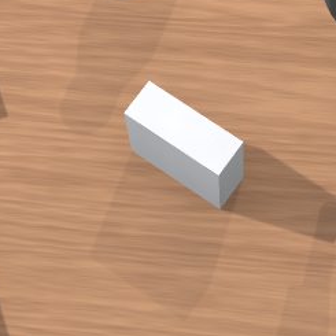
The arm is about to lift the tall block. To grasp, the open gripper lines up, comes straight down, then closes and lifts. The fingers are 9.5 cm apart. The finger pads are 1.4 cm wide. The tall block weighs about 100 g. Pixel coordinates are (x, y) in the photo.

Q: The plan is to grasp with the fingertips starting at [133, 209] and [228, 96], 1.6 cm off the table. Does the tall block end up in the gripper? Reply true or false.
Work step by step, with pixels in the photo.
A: Way in: clear.
The fingers overlap it by 4.8 cm from their tips.
Width at the pads: 2.5 cm
Once gripped, the pads press on it head-on.
Weight: about 100 g
Center of mass: [185, 146], 0.4 cm horizontally from the middle of where it's gripped
The pads can hold that.
Answer: true
